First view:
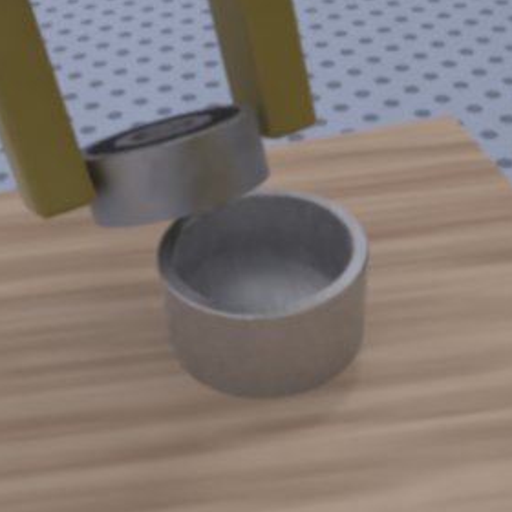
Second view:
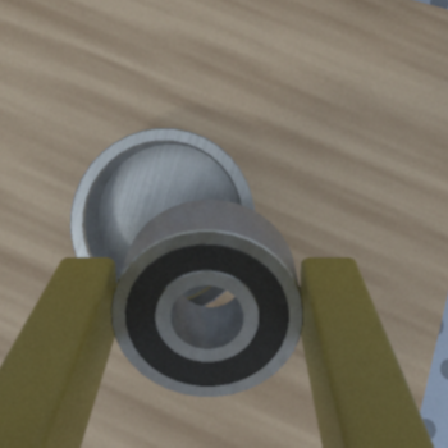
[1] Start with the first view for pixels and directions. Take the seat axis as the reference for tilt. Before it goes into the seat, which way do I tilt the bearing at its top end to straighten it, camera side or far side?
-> Camera side

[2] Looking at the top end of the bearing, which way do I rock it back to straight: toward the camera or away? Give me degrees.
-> Toward the camera, 20°

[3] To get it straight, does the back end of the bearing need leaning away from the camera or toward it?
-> Toward the camera

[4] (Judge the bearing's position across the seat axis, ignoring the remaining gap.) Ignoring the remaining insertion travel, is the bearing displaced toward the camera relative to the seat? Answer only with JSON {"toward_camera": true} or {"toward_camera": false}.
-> {"toward_camera": false}

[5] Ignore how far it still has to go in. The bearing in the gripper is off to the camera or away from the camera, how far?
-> Away from the camera, 5.7 mm.

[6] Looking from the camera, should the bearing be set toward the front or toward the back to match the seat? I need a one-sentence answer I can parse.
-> It should be set toward the front.

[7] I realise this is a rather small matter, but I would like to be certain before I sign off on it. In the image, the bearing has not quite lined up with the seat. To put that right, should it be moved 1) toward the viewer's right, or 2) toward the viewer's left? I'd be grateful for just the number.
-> 1

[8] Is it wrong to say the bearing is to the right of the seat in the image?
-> Yes

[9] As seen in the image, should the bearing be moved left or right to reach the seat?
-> Right

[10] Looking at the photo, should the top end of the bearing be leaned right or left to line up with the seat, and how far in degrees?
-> Right, 9°
